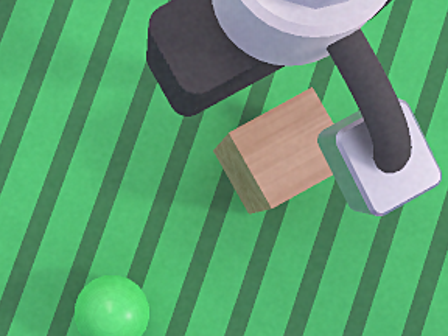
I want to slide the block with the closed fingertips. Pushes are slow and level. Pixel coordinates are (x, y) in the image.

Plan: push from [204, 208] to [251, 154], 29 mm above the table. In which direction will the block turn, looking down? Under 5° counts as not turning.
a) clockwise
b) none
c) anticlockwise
a
